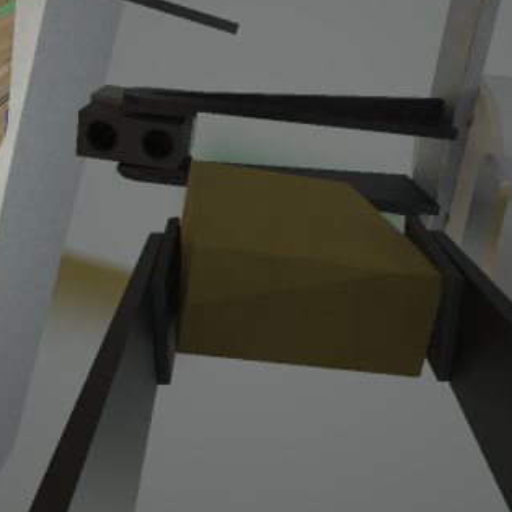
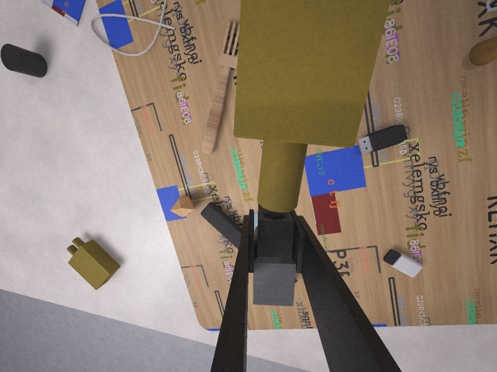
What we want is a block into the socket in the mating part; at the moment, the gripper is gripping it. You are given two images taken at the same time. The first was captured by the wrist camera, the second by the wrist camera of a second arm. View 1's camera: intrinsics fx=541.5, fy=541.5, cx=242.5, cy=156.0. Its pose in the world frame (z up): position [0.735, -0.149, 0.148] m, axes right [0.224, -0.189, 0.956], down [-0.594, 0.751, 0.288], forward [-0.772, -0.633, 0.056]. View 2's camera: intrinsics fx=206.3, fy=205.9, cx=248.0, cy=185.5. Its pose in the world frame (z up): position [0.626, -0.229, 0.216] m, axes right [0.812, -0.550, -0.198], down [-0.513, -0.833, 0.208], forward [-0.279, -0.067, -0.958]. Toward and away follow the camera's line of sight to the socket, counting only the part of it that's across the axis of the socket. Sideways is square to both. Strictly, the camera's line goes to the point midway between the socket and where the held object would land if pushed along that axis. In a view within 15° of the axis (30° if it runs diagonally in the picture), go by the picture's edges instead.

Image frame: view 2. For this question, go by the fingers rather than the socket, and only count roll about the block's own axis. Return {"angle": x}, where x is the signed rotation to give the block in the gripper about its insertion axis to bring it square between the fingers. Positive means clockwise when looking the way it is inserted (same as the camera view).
{"angle": -11}

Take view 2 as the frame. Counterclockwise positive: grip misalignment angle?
-11°

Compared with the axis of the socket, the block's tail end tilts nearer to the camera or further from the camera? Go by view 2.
nearer

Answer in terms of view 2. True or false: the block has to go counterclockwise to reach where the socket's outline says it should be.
True.

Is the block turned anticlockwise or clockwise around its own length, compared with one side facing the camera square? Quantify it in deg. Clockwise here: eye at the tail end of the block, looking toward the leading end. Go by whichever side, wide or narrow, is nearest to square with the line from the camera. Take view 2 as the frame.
anticlockwise, 5°

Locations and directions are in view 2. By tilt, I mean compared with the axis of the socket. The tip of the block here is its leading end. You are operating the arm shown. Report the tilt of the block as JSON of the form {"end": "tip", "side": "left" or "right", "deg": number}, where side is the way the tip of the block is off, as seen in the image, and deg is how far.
{"end": "tip", "side": "left", "deg": 5}

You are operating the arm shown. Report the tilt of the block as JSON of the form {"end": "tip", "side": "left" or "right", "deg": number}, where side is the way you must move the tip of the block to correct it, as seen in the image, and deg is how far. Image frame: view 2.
{"end": "tip", "side": "right", "deg": 5}

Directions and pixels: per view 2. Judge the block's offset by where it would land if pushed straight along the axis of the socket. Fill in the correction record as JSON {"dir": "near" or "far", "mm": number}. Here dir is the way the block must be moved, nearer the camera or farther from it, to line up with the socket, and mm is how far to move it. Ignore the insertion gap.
{"dir": "far", "mm": 39.7}

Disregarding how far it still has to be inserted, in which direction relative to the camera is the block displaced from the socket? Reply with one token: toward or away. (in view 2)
toward
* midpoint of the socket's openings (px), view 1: [128, 141]
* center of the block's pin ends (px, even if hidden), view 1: [256, 188]
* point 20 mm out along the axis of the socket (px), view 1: [112, 160]
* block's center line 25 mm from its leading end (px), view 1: [270, 218]
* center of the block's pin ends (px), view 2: [275, 191]
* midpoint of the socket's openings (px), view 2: [273, 207]
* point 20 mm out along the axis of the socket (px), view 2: [274, 165]
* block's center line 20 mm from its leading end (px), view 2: [286, 110]
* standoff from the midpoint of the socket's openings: 18.3 mm
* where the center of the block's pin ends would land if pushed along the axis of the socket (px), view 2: [273, 253]
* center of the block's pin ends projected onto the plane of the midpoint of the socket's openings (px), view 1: [256, 168]
